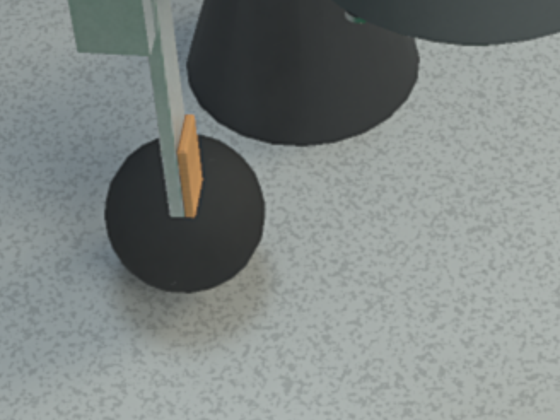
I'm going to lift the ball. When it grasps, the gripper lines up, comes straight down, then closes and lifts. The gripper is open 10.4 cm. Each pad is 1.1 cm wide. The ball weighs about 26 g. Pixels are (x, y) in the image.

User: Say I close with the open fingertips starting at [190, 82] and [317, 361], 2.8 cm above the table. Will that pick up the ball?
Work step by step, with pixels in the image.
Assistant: Way in: clear.
The fingers overlap it by 1.3 cm from their tips.
They meet a corner or a slope.
That's too steep for friction to hold.
Answer: No.
